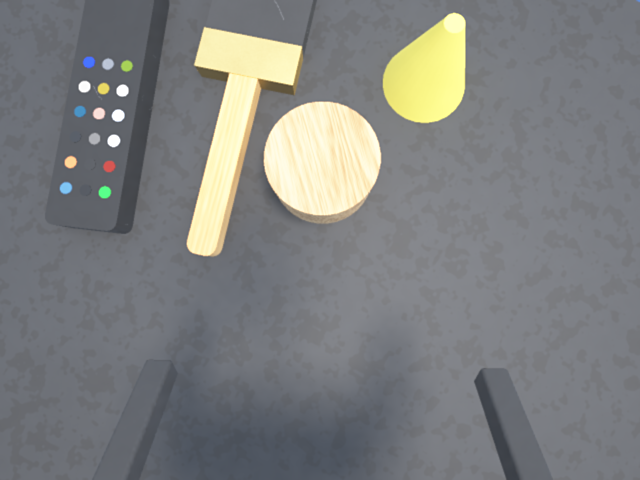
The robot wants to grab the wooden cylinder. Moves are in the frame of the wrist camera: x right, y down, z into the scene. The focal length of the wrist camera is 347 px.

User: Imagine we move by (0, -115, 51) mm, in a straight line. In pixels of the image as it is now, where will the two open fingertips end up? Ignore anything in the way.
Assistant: (217, 103) and (431, 105)

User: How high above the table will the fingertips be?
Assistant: 51 mm

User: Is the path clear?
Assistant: Yes.
